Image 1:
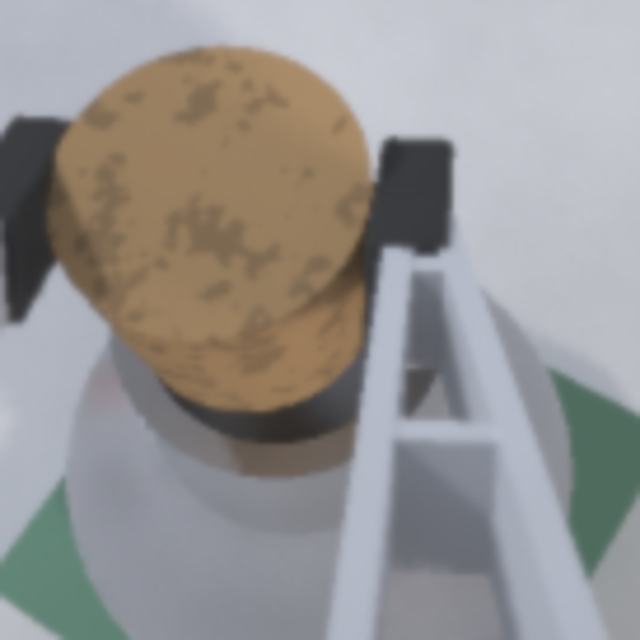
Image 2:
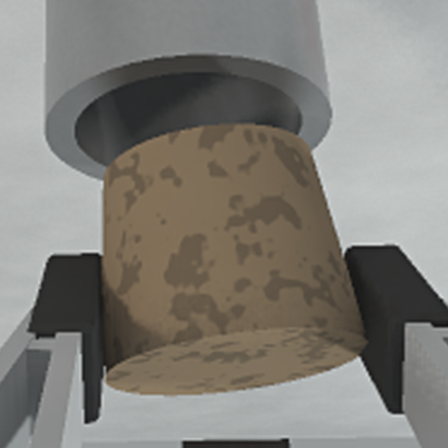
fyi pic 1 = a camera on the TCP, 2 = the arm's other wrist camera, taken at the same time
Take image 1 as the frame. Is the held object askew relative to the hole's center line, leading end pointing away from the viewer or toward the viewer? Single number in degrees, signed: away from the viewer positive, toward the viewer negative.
-2.8
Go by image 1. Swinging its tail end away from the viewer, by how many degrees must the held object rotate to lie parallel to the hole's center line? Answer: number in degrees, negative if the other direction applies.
-2.8
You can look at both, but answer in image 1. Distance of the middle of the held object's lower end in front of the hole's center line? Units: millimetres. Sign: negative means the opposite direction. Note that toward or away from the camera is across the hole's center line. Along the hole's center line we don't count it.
-0.6
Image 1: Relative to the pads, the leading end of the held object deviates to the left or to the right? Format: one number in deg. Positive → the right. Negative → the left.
4.8
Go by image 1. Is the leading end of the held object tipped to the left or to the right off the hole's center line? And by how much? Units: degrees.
Right, 3.5°
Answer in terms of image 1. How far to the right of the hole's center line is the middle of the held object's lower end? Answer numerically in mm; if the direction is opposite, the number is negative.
-1.8
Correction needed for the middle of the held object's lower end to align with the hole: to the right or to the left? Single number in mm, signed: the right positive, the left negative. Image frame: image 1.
1.8
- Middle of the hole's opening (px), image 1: (277, 315)
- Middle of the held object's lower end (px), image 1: (252, 293)
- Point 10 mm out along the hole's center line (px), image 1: (267, 276)
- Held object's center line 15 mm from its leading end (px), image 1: (222, 224)
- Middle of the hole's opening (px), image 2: (188, 131)
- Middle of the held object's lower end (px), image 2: (207, 172)
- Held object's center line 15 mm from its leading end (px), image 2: (226, 297)
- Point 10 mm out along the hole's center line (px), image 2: (192, 209)
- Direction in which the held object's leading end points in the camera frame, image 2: [-0.11, -0.90, 0.43]
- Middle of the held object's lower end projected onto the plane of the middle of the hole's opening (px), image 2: (204, 130)
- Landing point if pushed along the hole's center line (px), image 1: (258, 313)
